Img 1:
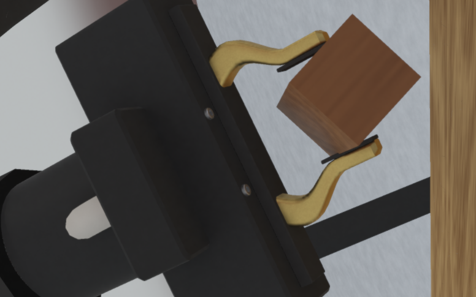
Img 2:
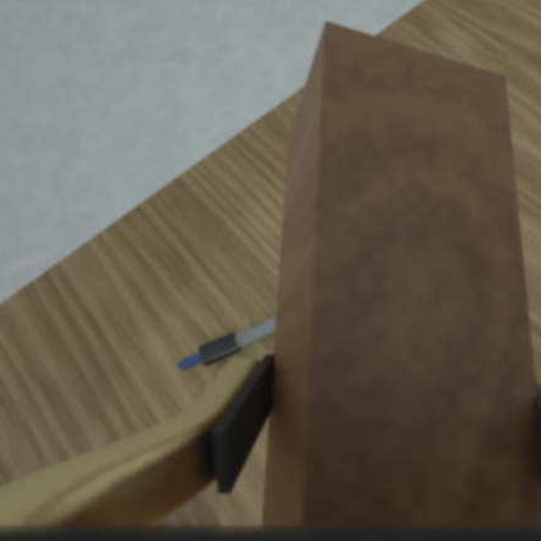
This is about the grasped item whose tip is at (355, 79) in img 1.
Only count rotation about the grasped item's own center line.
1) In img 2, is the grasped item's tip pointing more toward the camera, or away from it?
away
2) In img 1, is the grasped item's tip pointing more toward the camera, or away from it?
toward
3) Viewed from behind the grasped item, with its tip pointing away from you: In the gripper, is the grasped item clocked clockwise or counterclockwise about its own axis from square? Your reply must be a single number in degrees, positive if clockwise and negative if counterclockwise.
22
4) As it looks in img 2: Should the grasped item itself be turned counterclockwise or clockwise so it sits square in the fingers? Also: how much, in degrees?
counterclockwise, 22°
